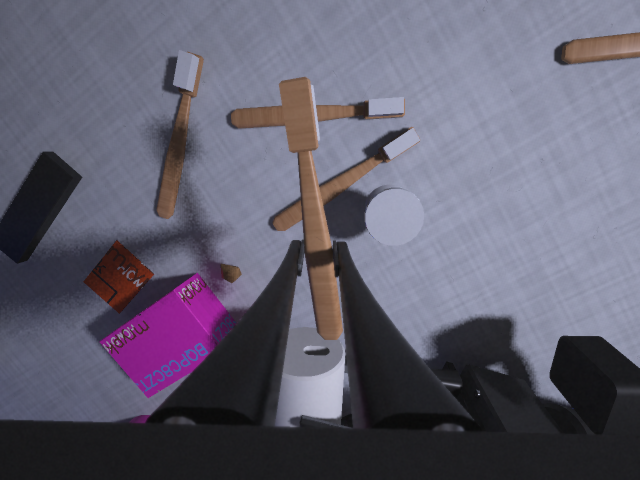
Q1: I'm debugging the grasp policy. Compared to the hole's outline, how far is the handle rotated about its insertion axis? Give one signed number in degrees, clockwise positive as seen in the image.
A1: 9°
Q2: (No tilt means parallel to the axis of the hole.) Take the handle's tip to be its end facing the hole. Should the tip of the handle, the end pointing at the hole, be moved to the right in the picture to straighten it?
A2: No
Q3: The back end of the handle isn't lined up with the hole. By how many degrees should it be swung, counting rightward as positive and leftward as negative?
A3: +9°
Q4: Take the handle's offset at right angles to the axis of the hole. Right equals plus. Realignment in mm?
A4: -7 mm
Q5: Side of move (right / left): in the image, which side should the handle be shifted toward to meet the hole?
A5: Left
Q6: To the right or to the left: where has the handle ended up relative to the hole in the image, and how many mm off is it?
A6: To the right, 7 mm
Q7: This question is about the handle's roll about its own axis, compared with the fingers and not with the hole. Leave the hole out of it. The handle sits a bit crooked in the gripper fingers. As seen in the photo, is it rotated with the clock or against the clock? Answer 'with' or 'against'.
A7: with
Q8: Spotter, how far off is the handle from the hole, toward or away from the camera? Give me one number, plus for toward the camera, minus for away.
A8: +17 mm
